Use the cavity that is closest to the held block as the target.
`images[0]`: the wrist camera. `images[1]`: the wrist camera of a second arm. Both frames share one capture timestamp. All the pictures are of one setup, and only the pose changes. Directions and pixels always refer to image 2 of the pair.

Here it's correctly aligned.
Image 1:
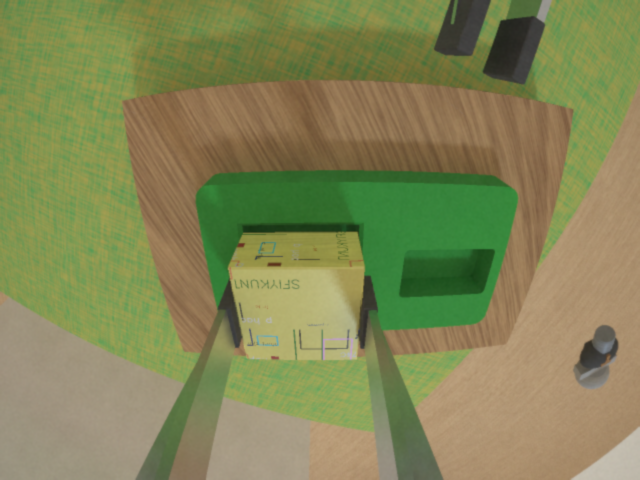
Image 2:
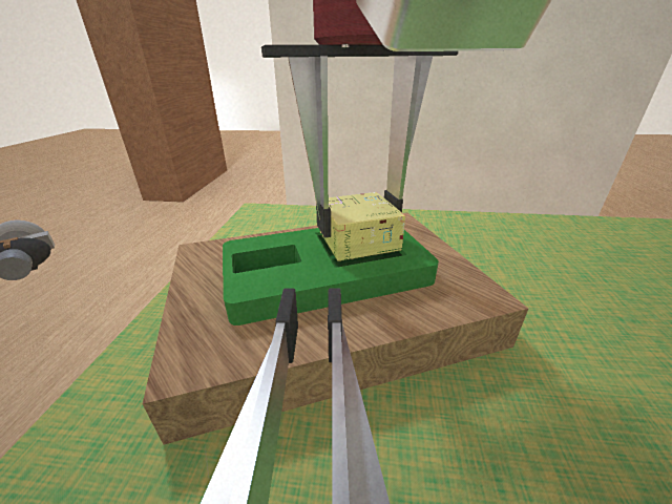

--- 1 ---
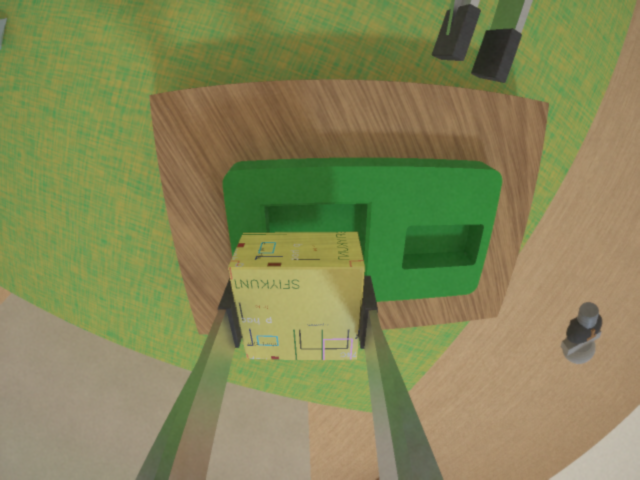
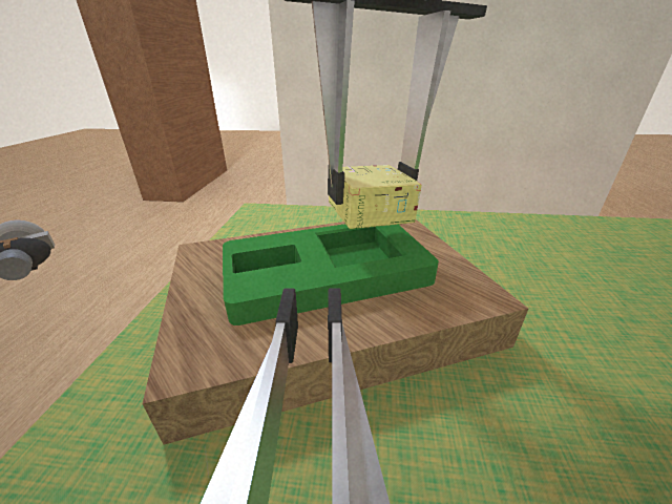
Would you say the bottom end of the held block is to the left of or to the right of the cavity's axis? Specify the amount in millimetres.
8.3 mm right

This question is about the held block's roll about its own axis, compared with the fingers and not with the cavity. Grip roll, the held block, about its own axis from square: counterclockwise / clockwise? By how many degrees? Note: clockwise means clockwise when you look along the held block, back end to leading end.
0.0°
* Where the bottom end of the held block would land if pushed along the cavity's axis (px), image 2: (367, 241)
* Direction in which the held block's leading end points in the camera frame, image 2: [-0.04, 0.87, 0.50]

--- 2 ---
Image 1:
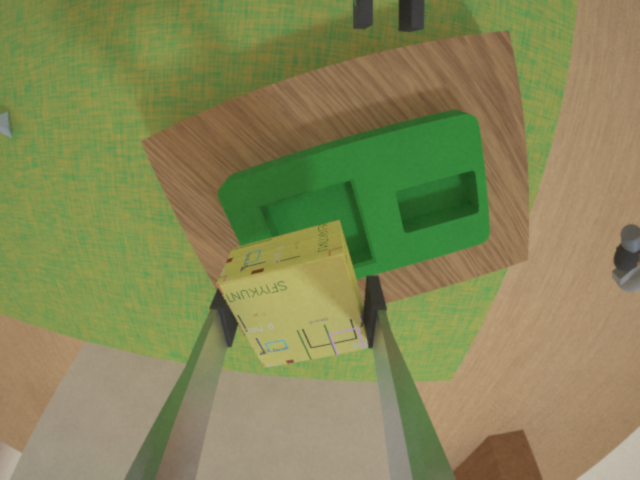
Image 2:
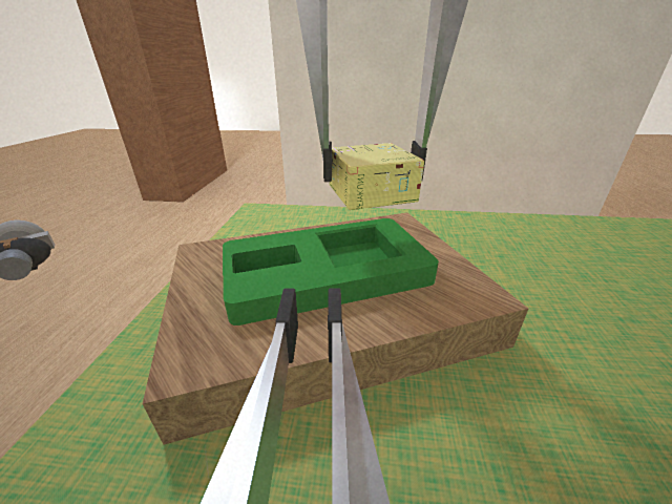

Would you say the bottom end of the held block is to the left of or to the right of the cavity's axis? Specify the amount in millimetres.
8.8 mm right

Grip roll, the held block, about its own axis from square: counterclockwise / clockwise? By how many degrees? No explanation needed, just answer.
15.8° counterclockwise
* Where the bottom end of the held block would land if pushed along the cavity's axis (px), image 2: (368, 242)
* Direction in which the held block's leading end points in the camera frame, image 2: [0.01, 0.85, 0.53]

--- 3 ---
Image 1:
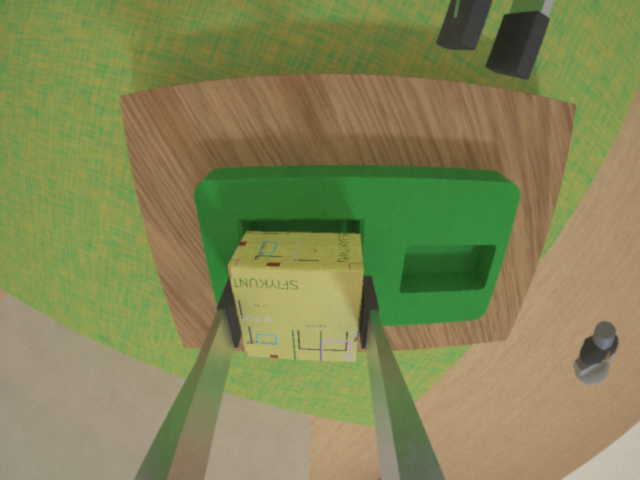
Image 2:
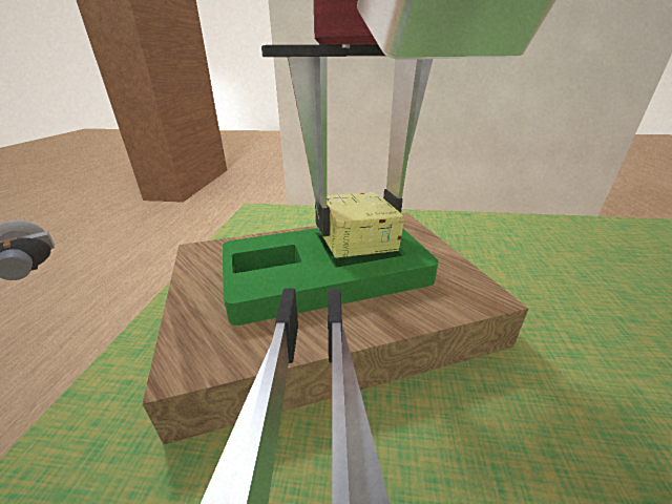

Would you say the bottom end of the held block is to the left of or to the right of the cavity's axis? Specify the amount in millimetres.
2.0 mm left

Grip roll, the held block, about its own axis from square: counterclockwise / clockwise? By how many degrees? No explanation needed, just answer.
0.0°
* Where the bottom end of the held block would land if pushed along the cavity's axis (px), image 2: (355, 242)
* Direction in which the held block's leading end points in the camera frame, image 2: [-0.05, 0.86, 0.50]

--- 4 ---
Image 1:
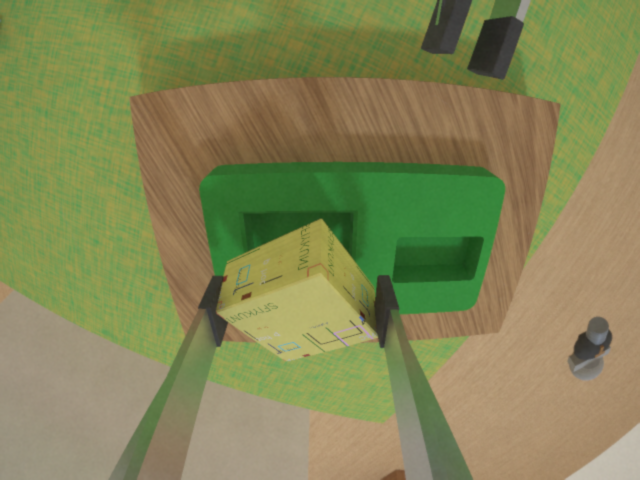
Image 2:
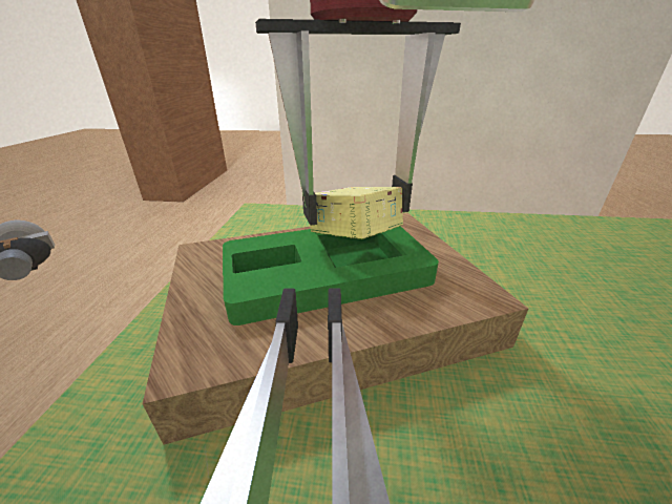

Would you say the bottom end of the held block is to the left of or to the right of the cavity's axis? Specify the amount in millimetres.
1.4 mm left

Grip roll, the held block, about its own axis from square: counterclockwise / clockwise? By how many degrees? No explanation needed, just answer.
30.4° counterclockwise
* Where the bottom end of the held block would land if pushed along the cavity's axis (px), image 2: (356, 245)
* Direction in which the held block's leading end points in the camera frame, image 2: [0.07, 0.96, 0.28]

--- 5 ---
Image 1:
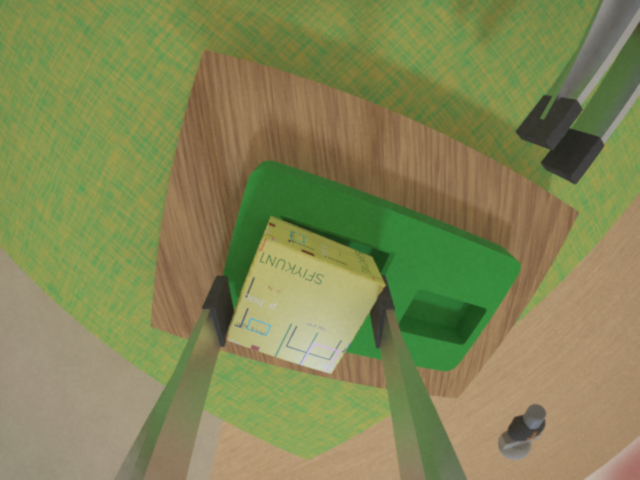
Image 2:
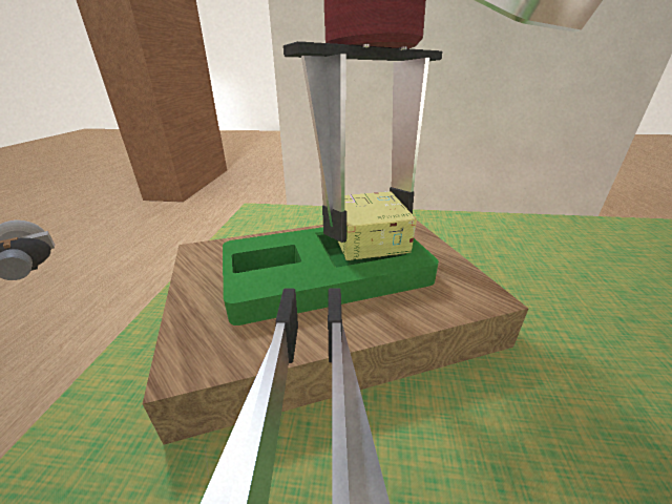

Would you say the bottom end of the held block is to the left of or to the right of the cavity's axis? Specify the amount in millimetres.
9.2 mm right

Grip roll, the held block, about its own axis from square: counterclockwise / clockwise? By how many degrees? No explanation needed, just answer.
24.7° clockwise
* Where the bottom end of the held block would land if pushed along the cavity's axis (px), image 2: (368, 241)
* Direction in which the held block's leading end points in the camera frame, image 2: [0.00, 0.83, 0.56]
